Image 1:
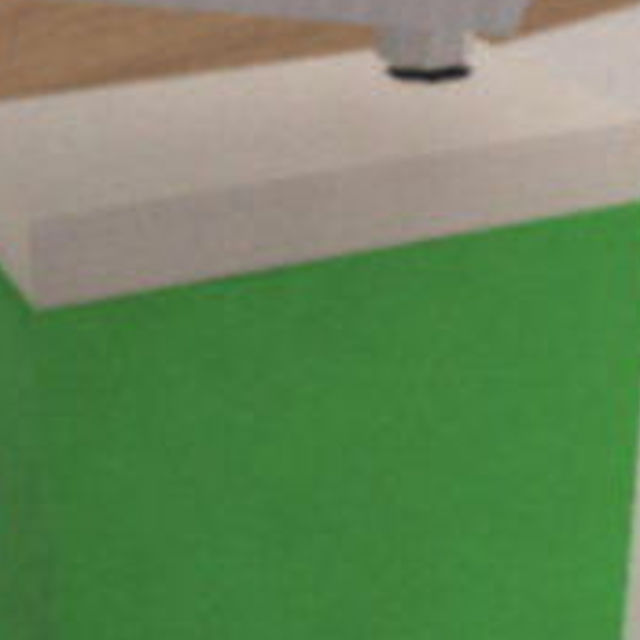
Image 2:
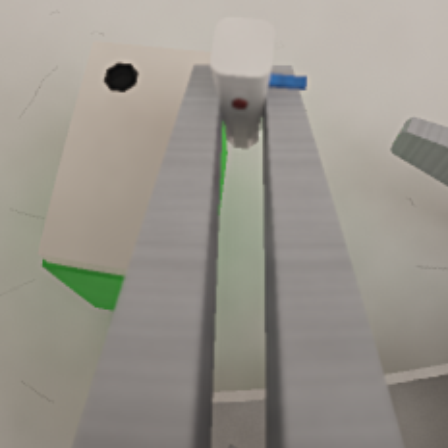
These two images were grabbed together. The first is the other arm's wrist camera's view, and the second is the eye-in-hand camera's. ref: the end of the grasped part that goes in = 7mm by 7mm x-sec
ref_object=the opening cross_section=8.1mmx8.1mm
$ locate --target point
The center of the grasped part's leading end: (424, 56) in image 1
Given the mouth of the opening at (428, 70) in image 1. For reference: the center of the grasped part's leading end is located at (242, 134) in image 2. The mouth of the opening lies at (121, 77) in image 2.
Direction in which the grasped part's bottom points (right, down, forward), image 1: [0.03, 0.88, 0.47]
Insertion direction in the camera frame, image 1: [0.03, 0.88, 0.47]
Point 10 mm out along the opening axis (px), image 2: (114, 55)
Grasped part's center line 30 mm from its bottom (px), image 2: (243, 58)
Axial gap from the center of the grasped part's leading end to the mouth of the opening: 11.3 mm
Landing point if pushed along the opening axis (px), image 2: (242, 155)
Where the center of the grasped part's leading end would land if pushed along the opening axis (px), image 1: (422, 196)
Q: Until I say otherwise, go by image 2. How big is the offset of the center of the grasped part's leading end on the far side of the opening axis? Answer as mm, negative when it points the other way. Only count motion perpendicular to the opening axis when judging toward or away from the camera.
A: -26.9
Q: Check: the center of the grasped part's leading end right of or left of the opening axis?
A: Right
